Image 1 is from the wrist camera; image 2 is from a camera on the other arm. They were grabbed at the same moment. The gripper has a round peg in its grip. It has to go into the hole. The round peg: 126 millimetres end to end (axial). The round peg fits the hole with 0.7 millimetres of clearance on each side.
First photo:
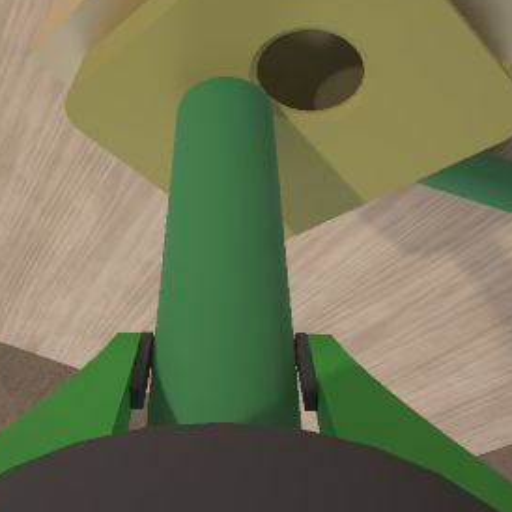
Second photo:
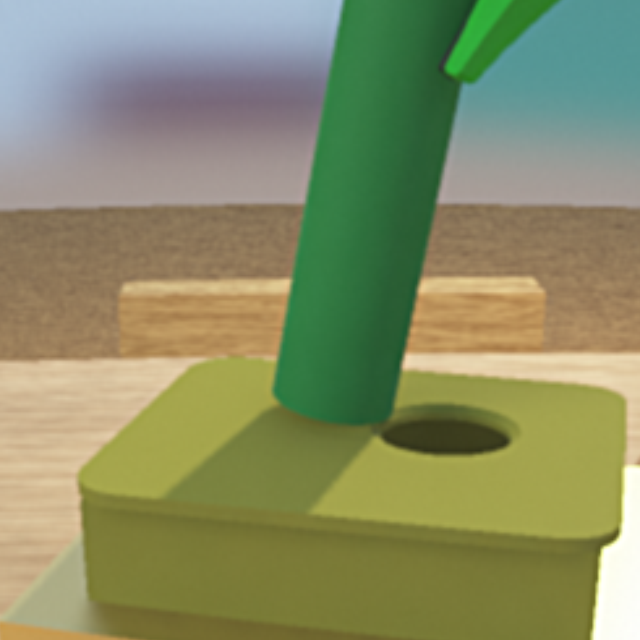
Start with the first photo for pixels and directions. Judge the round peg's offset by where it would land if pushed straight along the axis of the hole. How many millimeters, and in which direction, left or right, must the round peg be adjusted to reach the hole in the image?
22.4 mm, right
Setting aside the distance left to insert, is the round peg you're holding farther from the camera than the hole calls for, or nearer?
Farther
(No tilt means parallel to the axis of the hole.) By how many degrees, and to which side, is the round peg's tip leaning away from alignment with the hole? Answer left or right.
6.6 degrees, left
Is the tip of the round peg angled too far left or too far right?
Too far left
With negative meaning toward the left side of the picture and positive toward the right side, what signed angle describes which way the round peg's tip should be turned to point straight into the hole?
+6.6°
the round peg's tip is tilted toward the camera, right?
no
